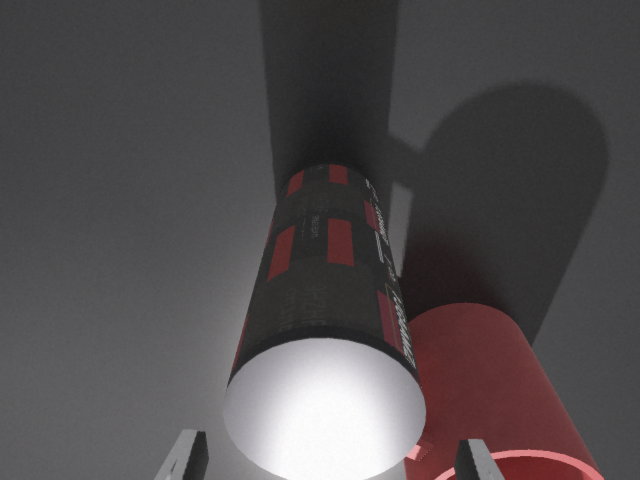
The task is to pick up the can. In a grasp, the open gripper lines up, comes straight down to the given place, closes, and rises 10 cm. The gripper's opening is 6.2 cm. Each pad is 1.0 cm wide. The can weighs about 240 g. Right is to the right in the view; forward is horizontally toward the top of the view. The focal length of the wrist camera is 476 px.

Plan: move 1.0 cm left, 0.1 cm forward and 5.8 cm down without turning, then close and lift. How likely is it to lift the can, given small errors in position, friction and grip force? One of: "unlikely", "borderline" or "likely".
unlikely
